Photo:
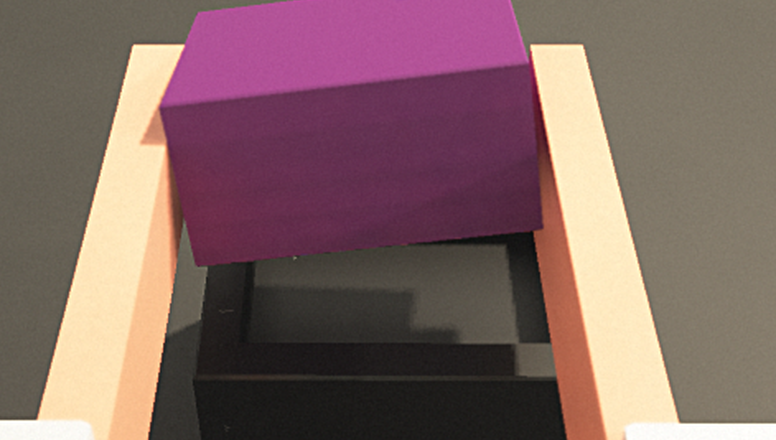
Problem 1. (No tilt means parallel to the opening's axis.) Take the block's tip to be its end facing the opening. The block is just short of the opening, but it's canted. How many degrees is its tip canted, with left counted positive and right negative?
-9°
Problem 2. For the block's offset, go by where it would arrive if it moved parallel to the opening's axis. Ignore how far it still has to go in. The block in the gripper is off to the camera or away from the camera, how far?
To the camera, 2.3 mm.
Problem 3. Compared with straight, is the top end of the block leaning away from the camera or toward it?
Away
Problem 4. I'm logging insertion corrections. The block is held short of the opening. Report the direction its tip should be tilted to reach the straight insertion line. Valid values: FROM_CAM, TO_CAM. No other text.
FROM_CAM
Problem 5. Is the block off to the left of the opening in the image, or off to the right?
It's off to the left.
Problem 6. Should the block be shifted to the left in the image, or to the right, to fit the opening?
It should be shifted to the right.
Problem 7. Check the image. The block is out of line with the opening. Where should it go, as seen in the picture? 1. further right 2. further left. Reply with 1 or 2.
1
